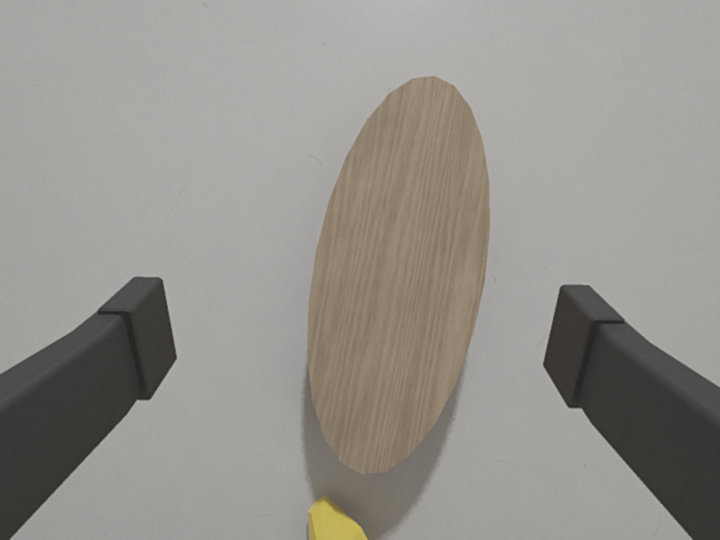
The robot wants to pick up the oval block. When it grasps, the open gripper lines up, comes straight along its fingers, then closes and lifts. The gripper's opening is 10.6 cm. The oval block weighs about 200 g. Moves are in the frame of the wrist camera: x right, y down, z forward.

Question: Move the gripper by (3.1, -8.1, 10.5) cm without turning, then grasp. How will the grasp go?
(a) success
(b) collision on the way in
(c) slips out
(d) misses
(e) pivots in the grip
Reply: a

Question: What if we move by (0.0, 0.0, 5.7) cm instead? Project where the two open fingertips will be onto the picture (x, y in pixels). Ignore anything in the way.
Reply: (229, 304) and (490, 309)

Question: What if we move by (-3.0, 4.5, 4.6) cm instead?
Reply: (144, 423) and (421, 429)
